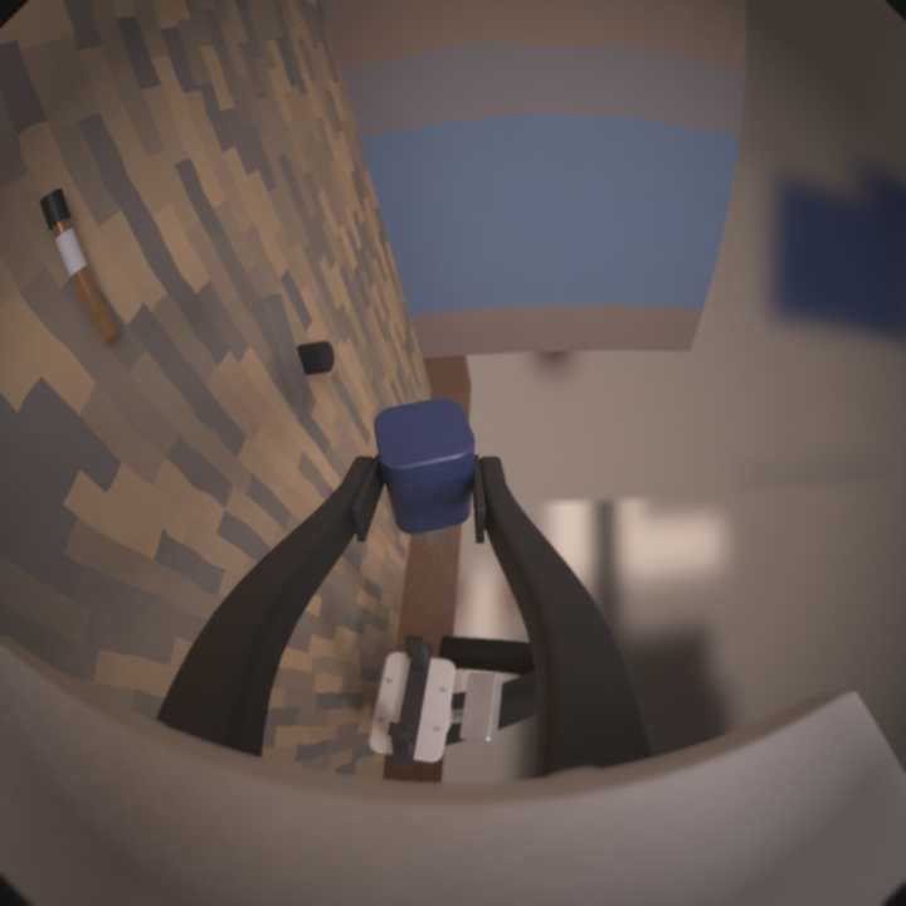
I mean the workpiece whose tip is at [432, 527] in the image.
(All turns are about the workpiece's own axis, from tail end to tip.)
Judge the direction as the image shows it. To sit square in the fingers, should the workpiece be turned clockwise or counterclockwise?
Clockwise

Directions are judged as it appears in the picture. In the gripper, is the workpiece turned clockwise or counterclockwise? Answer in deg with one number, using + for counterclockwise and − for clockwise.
+15

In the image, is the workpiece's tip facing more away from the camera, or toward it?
Away
